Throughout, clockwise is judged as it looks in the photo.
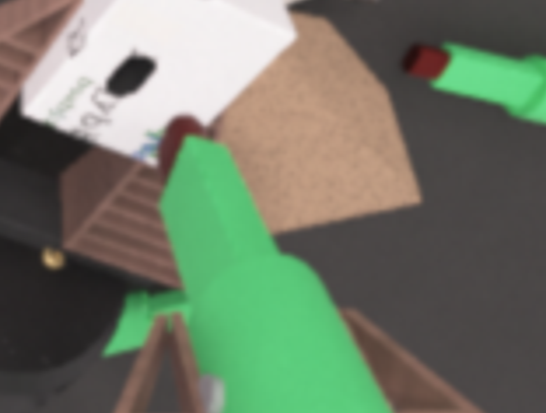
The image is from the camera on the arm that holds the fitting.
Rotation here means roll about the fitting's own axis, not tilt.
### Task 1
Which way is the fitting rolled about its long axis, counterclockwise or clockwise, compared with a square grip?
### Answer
Clockwise
